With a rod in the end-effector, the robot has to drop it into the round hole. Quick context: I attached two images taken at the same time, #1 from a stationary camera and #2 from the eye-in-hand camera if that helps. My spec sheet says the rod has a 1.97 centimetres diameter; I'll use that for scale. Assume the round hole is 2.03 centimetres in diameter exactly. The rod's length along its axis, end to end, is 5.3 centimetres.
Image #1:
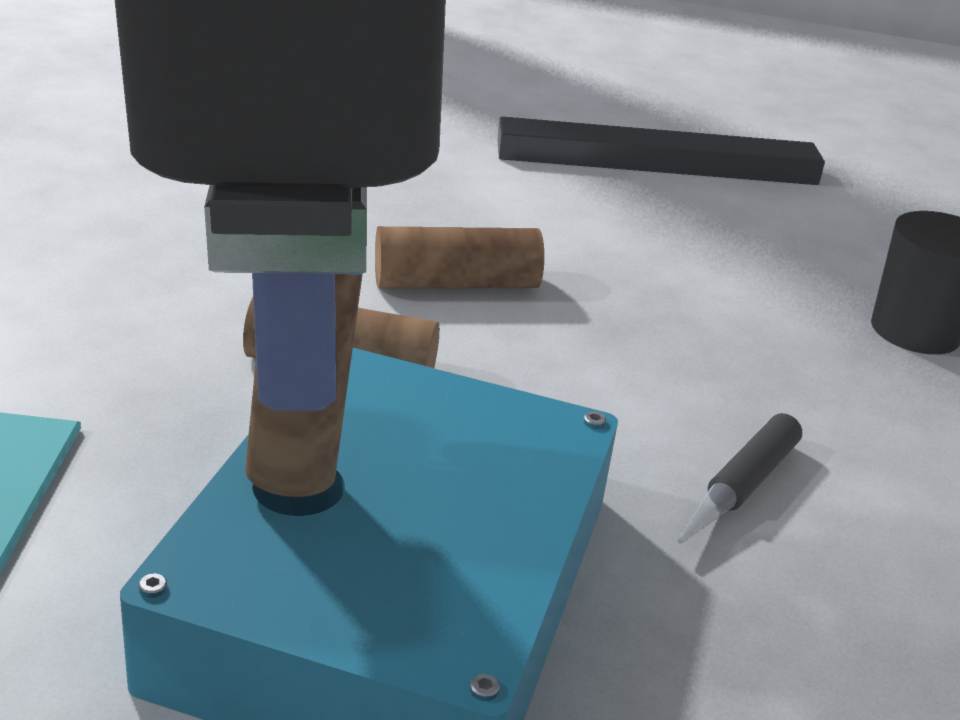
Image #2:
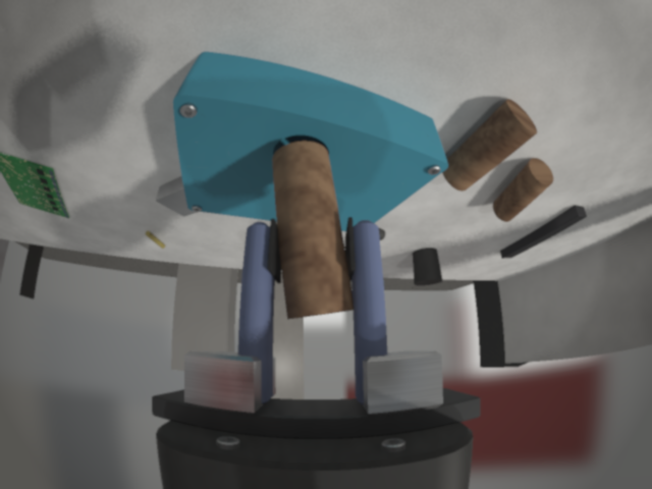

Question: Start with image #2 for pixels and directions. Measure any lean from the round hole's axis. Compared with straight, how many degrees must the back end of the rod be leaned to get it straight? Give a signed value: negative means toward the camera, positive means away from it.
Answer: -3.8°
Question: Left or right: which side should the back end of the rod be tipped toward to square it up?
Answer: Left
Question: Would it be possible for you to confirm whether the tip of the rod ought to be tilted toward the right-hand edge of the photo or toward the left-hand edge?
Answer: It ought to be tilted toward the right-hand edge.
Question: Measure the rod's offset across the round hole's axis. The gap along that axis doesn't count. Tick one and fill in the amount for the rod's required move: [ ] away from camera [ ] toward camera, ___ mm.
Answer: Away from camera, 1.8 mm
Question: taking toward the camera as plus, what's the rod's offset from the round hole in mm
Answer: +1.8 mm
